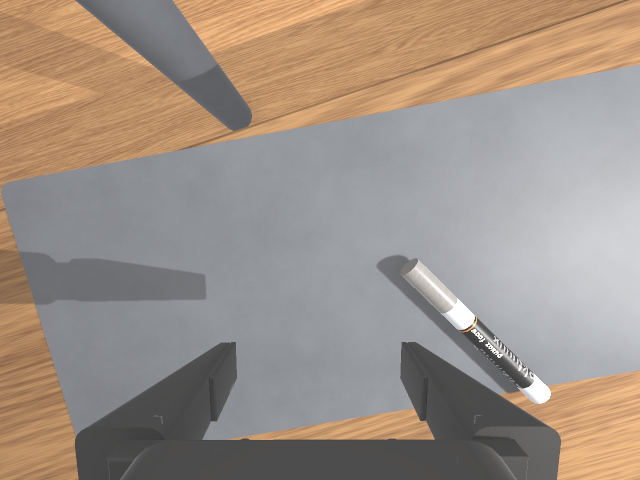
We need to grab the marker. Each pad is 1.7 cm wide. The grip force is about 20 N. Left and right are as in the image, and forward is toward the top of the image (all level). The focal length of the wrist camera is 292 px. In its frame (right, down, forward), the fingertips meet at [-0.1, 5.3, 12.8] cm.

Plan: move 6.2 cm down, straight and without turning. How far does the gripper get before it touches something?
All the way

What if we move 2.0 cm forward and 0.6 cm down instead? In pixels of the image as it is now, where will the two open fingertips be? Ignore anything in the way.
[238, 310] and [398, 310]

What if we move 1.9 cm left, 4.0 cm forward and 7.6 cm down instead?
[237, 244] and [343, 244]
